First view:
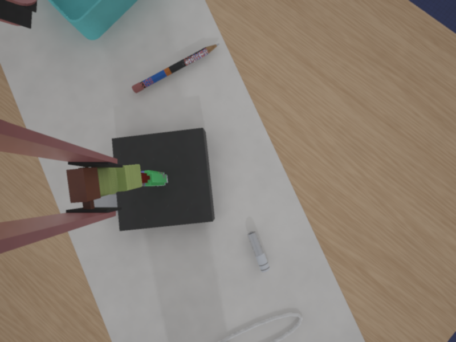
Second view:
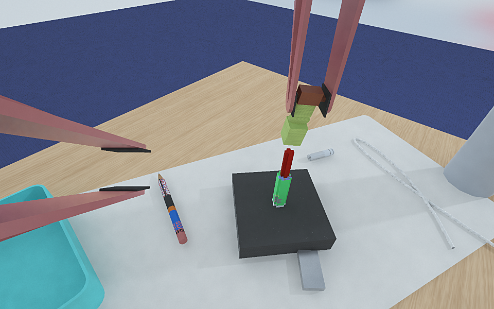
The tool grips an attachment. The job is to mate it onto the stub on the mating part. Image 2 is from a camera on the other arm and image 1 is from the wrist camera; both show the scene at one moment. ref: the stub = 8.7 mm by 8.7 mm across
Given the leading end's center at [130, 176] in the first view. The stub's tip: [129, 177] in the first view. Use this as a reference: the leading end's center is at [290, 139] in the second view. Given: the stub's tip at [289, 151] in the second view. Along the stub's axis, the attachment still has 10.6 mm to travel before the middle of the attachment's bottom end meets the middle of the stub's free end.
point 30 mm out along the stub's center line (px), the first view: [110, 175]
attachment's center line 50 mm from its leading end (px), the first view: [83, 184]
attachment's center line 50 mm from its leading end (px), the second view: [309, 94]
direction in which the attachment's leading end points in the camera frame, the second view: [-0.16, 0.65, 0.74]
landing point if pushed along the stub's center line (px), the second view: [288, 147]
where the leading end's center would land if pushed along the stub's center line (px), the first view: [136, 176]

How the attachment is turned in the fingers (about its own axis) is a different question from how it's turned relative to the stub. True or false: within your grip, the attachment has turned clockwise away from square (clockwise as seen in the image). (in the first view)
False

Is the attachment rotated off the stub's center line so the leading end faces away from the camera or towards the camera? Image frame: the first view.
towards

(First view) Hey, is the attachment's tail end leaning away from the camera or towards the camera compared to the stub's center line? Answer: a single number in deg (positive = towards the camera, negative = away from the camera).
-6

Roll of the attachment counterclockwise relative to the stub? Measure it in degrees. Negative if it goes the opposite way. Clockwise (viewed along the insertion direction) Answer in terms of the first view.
-1

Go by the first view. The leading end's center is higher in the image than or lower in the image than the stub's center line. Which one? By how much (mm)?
higher, 0.6 mm

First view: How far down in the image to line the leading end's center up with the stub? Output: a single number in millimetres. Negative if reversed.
0.6

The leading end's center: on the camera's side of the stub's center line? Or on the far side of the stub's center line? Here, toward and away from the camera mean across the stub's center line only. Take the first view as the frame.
camera's side

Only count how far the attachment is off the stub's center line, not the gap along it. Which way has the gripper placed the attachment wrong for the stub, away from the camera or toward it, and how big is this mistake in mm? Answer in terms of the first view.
Toward the camera, 5.2 mm.

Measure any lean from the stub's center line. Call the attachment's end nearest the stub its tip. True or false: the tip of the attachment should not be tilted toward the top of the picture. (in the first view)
True

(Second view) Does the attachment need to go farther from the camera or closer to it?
Closer to the camera, by 5.0 mm.

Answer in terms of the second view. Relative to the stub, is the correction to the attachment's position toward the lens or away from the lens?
Toward the lens

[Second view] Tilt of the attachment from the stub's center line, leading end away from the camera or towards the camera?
away

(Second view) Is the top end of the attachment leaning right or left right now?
Right

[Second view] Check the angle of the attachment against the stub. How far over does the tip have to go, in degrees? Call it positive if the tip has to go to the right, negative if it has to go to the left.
+8°
